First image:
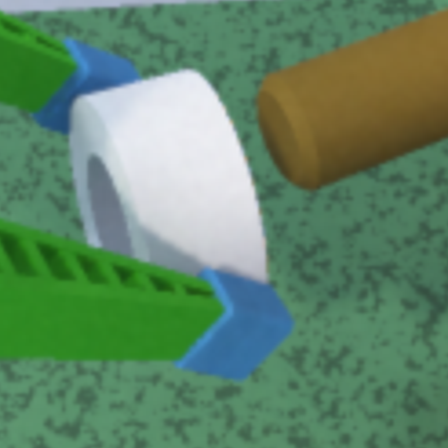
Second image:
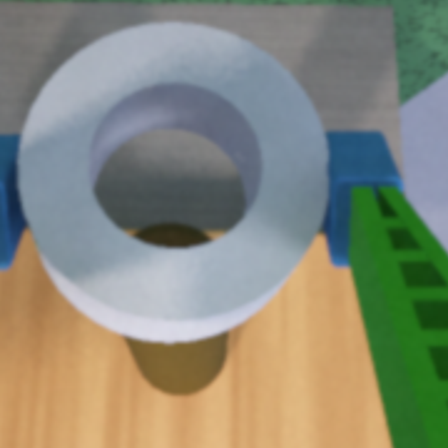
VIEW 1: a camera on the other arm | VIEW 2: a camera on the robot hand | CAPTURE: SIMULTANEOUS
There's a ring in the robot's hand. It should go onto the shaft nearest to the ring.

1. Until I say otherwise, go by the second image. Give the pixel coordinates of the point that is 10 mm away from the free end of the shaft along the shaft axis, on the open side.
[165, 263]

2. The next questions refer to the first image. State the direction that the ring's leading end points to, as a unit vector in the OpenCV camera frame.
[0.93, -0.21, 0.30]

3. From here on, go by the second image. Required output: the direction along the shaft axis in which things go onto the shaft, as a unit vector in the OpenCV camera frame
[0.01, 0.41, 0.91]

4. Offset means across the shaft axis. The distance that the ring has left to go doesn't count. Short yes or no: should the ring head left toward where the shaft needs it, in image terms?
Yes

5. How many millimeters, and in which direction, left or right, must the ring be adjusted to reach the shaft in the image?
2.0 mm, left

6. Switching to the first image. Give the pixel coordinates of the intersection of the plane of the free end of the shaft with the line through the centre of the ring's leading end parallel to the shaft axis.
[275, 172]

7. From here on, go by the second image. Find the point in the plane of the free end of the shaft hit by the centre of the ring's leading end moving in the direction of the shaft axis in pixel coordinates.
[172, 221]

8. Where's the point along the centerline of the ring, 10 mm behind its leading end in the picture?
[172, 181]

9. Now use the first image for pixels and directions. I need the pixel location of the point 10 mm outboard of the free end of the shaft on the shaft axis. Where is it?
[221, 158]

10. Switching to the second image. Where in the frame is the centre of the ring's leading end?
[169, 201]

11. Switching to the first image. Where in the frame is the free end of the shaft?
[278, 137]

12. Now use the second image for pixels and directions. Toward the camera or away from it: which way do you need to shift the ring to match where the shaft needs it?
Toward

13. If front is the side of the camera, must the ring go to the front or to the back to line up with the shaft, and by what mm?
To the front, 9.2 mm.

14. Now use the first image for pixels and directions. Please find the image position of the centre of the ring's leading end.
[219, 194]

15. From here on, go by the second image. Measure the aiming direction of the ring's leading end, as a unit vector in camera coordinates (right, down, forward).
[-0.07, 0.37, 0.93]

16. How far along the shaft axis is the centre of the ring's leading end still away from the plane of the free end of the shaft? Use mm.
10.0 mm

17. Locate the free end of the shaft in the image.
[168, 280]

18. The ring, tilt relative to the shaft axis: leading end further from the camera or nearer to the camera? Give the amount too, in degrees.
3° further

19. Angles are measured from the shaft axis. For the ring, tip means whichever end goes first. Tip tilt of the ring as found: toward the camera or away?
As found, the tip is tilted 3° away from the camera.
